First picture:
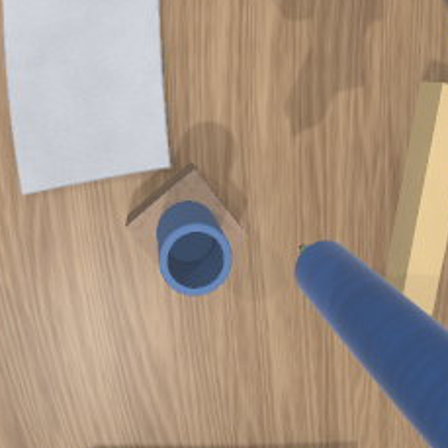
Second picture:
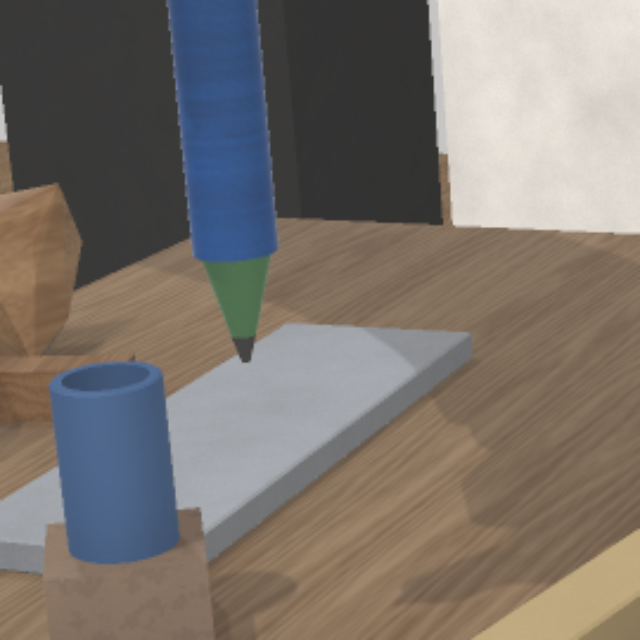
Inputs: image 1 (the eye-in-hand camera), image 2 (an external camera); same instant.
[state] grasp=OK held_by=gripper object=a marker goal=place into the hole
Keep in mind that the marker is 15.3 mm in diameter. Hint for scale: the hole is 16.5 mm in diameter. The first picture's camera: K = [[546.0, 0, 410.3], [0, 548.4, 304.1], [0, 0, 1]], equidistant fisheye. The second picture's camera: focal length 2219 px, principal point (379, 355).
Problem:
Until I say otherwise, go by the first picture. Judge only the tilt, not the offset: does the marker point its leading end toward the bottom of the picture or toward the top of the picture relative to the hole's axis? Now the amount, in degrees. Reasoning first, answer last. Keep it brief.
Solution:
Leading end at (301, 247)
50 mm back along its center line: (368, 314)
If it were straight, that would be at (368, 314)
The difference has a component of 0.0 px toward the top of the picture
At about 4.48 px/mm, that's 0.0 / 4.48 = 0.0 mm
Its tail end leans asin(0.0 / 50) = 0° that way
Answer: 0°
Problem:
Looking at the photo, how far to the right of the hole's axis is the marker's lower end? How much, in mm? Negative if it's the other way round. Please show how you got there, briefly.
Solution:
Leading end at (301, 247), hole at (195, 260)
Gap along the axis ≈ 4.7 mm
Pushed straight in, it lands at (297, 243)
Its miss has a component of 103.3 px to the right
Scale that way ≈ 3.45 px/mm
Offset = 103.3 / 3.45 = 29.9 mm
Answer: 29.9
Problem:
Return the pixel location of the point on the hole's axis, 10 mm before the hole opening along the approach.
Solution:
(199, 271)
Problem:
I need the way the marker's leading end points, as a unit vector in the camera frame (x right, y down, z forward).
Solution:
[-0.45, -0.36, 0.82]
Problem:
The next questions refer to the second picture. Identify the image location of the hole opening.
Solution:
(105, 377)
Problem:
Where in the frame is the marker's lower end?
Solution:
(246, 361)
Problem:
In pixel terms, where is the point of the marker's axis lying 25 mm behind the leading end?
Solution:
(233, 226)
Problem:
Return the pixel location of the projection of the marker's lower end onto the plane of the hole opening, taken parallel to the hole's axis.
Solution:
(248, 386)
